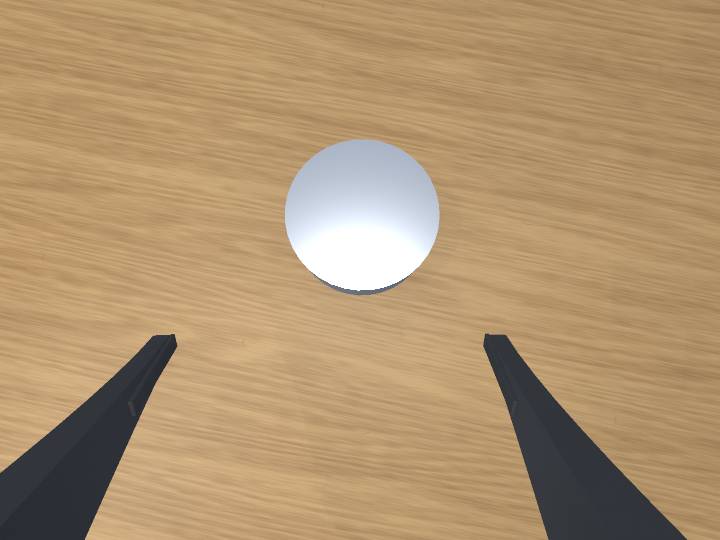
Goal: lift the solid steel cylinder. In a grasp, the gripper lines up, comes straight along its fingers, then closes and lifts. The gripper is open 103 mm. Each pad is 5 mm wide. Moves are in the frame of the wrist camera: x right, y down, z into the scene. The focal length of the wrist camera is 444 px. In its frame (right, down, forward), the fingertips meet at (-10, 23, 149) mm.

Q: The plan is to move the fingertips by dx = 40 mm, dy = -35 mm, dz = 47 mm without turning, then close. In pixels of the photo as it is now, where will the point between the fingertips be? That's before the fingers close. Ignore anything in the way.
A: (428, 243)

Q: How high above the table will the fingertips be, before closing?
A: 22 mm

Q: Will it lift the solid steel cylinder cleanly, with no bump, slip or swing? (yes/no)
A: no

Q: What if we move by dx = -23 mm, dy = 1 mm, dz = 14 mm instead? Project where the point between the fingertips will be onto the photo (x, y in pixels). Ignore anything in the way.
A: (270, 336)

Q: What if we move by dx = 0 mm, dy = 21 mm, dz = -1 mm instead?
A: (329, 402)

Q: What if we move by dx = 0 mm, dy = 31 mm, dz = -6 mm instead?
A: (328, 437)

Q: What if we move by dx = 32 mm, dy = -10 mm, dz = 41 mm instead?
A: (410, 300)
